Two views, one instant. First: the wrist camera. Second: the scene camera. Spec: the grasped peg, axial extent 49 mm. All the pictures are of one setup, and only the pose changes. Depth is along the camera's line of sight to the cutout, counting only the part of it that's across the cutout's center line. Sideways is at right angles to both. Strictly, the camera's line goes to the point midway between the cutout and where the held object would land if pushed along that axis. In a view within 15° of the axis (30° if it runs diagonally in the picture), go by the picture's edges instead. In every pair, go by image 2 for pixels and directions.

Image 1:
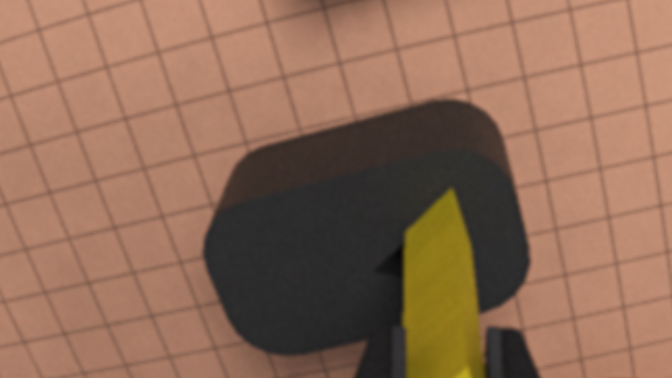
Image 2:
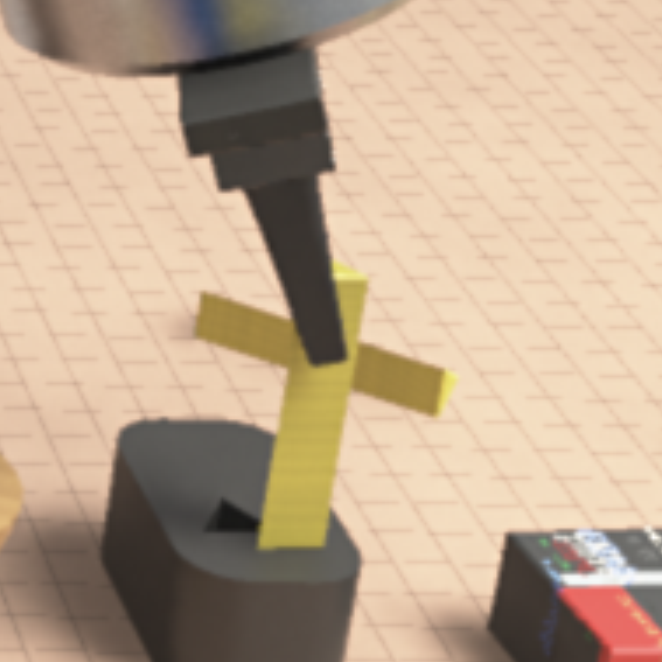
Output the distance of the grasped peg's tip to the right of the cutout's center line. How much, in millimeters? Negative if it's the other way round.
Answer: 7.8

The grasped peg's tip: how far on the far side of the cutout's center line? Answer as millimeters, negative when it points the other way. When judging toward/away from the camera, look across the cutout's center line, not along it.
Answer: -3.4
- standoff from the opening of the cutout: 0.2 mm

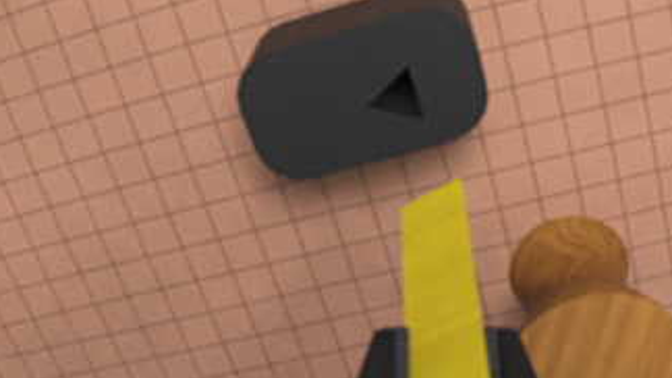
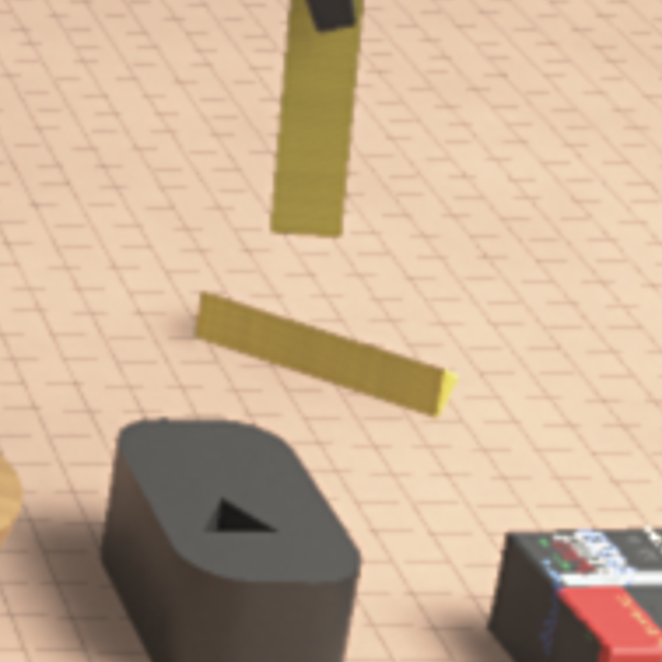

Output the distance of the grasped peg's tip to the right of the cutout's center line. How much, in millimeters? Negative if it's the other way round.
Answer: 3.3

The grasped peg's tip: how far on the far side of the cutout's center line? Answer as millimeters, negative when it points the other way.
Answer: -6.5
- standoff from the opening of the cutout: 56.5 mm

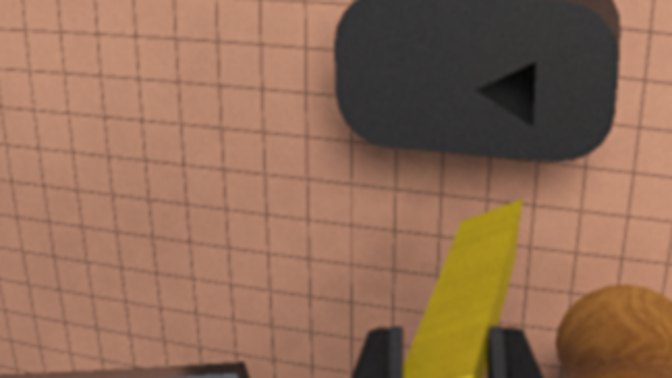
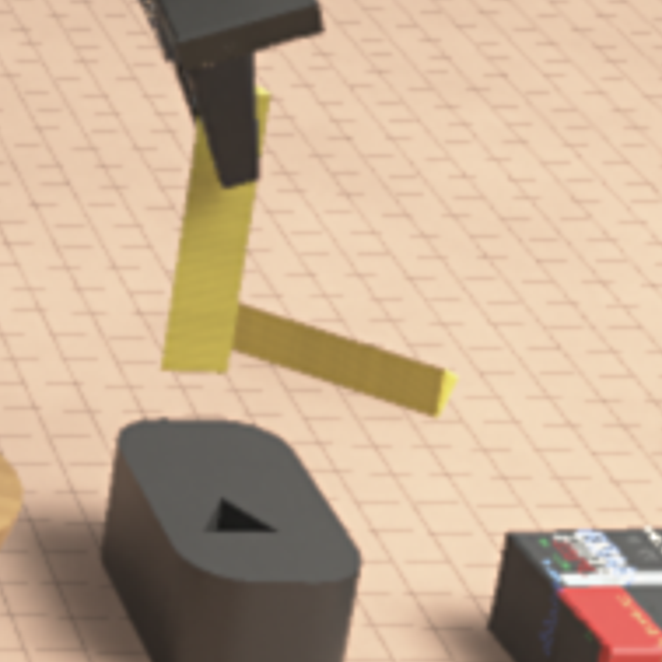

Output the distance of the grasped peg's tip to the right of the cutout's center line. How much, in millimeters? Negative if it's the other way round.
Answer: -10.8

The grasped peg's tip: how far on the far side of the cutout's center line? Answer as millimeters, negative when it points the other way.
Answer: -5.9
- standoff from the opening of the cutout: 29.3 mm
